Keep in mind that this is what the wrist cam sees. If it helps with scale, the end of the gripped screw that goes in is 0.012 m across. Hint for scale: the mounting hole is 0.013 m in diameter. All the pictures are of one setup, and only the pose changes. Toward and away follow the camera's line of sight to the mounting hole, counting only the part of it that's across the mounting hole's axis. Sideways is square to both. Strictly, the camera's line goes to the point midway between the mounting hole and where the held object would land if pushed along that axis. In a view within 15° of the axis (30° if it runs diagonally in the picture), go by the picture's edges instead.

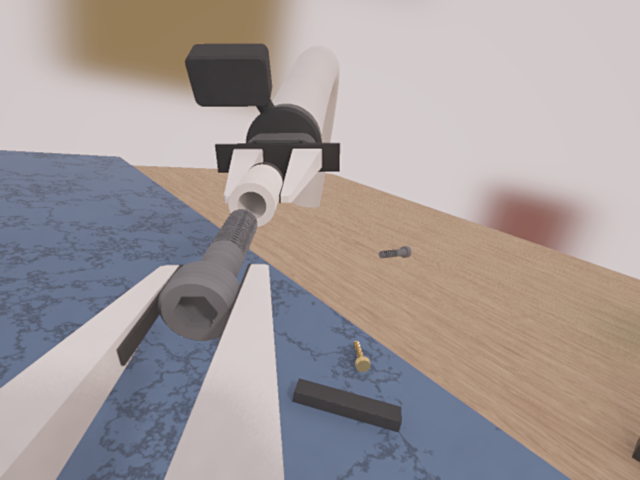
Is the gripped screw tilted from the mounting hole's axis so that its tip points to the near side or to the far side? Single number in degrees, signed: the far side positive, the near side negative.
0
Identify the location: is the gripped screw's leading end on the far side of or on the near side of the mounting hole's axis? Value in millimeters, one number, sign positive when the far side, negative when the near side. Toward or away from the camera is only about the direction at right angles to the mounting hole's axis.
0
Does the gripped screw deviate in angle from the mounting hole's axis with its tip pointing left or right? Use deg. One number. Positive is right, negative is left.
0
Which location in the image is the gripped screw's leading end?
(242, 222)
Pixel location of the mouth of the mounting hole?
(251, 205)

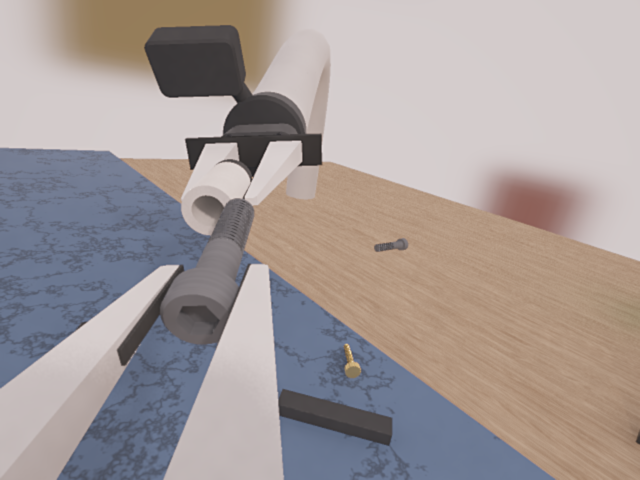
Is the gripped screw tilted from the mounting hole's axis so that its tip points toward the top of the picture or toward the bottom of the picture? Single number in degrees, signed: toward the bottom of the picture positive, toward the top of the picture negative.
-5
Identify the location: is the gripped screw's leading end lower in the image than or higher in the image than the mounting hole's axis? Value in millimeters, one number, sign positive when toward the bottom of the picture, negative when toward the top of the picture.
0
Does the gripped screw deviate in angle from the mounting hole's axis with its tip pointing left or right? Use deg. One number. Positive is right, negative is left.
-1
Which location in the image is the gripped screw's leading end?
(239, 211)
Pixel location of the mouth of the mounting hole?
(208, 211)

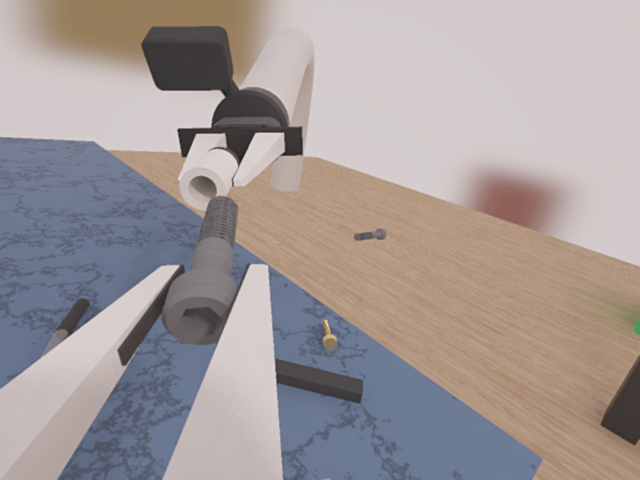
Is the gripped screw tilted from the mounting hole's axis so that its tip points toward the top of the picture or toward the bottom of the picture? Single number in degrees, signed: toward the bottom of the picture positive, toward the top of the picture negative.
-6
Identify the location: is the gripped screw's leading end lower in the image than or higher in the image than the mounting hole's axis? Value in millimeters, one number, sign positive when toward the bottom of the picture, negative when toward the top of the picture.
-2
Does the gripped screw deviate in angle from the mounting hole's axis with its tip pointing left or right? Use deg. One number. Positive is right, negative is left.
-5
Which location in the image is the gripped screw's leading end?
(223, 208)
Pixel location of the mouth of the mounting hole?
(202, 189)

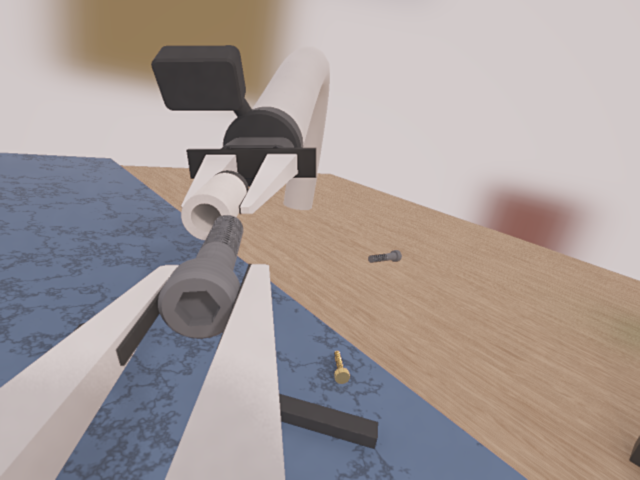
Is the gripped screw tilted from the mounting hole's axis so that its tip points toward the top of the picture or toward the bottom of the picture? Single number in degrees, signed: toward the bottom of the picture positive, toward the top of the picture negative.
+3
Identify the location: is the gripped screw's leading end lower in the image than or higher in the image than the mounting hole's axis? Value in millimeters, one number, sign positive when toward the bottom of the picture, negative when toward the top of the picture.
0
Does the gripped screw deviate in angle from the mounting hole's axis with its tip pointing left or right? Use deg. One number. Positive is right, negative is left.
-6
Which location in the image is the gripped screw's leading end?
(228, 228)
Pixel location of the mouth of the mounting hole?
(206, 218)

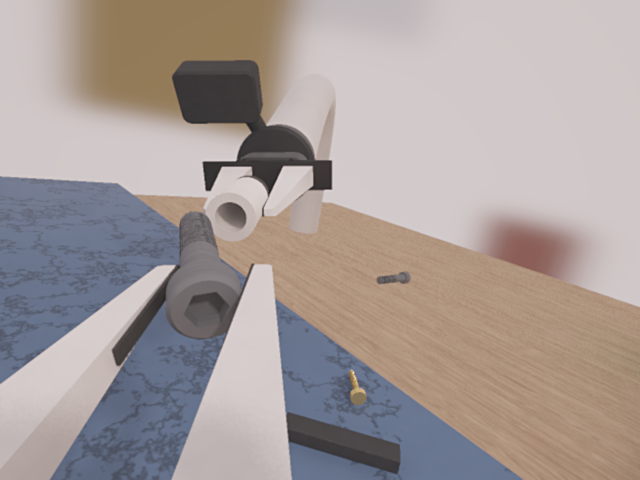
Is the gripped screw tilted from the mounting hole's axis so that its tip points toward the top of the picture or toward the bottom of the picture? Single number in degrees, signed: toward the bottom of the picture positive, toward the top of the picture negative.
-4
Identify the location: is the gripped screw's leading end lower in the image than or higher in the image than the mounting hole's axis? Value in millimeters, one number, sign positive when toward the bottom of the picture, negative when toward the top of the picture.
0
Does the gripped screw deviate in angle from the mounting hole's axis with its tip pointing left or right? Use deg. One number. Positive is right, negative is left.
-20
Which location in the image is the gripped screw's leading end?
(195, 225)
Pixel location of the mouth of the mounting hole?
(230, 217)

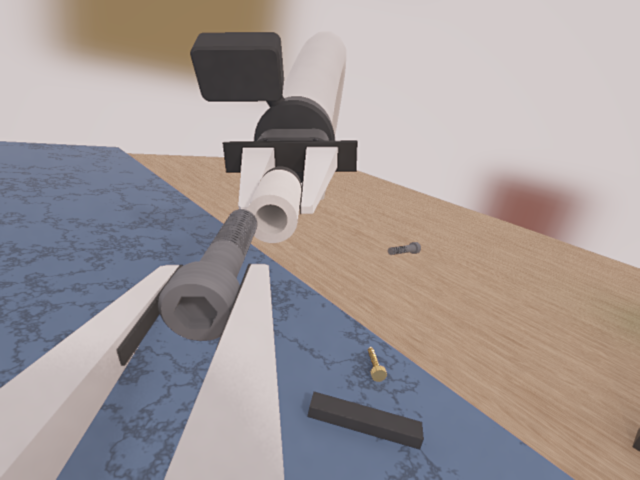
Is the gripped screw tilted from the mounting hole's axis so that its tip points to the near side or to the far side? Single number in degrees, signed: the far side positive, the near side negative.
+2
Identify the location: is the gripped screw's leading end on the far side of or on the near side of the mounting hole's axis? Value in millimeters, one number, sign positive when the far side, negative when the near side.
+5
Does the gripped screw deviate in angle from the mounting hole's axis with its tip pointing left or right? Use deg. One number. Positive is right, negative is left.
+1
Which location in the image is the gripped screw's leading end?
(242, 222)
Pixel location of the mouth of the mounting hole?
(271, 219)

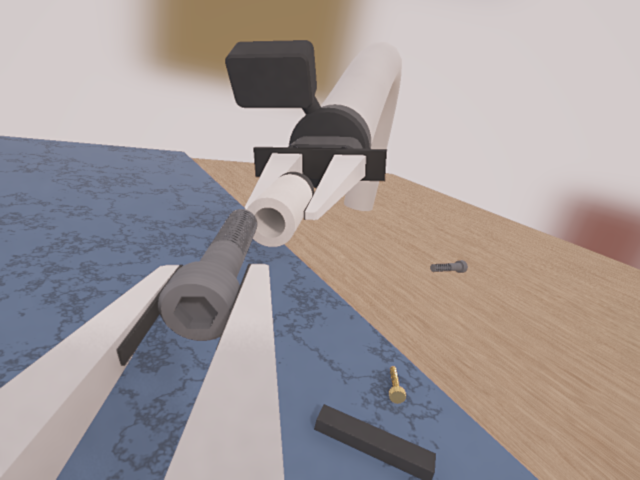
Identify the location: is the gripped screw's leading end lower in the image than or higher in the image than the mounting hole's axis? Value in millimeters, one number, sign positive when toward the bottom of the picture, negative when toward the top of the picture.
-1
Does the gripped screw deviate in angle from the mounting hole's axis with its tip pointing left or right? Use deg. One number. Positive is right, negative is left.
-10
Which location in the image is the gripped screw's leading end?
(242, 222)
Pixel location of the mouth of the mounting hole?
(269, 222)

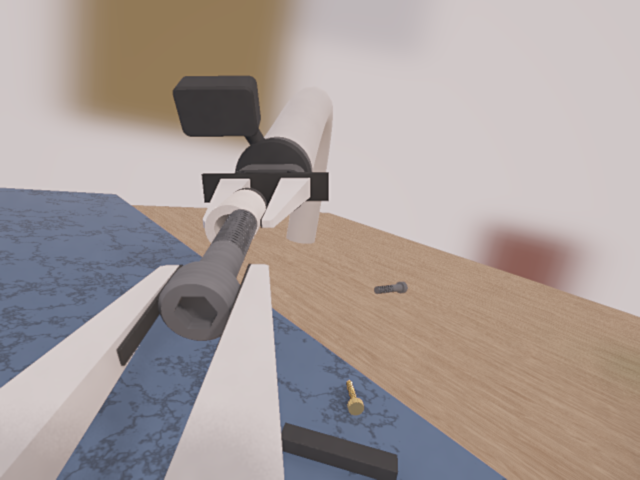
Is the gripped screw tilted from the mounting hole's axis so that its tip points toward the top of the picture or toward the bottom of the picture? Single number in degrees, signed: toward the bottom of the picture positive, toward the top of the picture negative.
-6
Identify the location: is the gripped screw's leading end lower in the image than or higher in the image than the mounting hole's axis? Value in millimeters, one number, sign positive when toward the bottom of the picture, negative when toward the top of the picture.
-5
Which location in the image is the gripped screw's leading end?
(242, 222)
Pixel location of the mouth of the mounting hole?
(229, 229)
